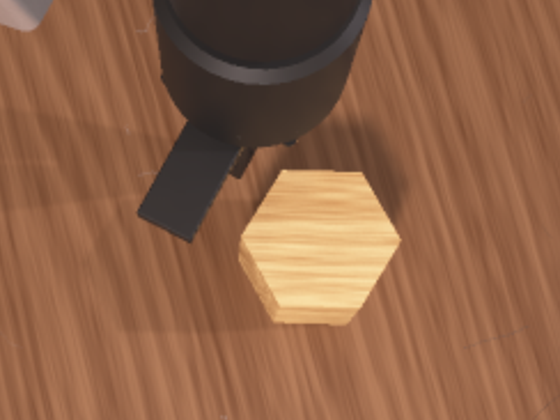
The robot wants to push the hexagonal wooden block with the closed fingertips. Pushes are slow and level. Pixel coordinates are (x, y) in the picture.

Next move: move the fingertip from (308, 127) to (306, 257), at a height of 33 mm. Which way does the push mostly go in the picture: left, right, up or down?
down

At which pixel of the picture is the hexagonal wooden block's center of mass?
(315, 250)

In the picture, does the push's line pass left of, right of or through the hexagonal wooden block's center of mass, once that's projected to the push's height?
Left of it

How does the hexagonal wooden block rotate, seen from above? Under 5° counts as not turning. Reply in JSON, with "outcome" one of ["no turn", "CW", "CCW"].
{"outcome": "CCW"}
